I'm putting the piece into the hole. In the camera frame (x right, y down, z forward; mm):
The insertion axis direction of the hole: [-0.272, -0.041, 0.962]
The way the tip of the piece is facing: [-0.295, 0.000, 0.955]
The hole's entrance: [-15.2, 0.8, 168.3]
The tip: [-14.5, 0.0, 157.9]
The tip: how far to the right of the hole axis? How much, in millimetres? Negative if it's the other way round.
-2
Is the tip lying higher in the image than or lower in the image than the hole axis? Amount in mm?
1 mm higher
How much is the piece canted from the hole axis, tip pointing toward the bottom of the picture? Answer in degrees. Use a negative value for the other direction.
+2.3
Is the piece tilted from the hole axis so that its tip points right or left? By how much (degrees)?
1.4° left
